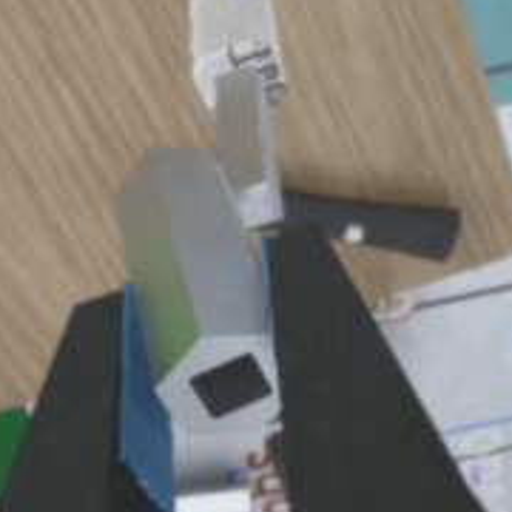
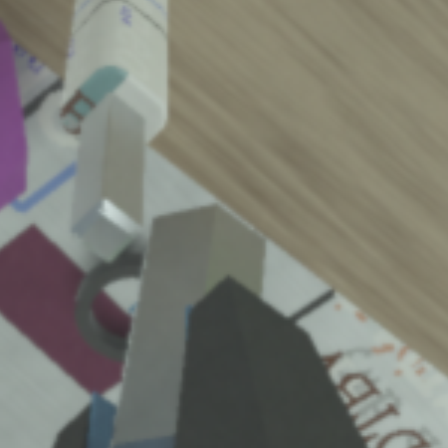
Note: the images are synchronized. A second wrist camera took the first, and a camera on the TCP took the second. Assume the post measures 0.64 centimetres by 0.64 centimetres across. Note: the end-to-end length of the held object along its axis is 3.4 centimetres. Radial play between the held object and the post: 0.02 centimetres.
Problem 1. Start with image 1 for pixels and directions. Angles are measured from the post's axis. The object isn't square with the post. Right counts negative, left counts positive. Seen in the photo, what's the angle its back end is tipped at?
-10°

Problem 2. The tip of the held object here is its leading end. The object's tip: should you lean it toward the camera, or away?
toward

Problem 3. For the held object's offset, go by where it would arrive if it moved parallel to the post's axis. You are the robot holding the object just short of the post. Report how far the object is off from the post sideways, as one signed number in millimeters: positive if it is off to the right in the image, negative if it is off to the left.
-9.7 mm

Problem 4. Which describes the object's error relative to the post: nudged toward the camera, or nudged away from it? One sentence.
It's nudged toward the camera.
